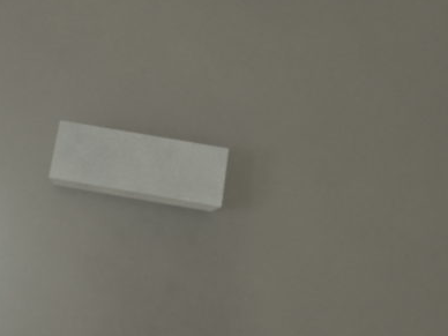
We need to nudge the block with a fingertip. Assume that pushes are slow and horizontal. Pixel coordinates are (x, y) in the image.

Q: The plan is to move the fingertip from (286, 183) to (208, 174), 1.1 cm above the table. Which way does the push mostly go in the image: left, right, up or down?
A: left

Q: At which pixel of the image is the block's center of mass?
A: (137, 167)

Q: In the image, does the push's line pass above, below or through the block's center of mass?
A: Through it

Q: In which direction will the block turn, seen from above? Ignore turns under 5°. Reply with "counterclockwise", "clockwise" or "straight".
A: straight
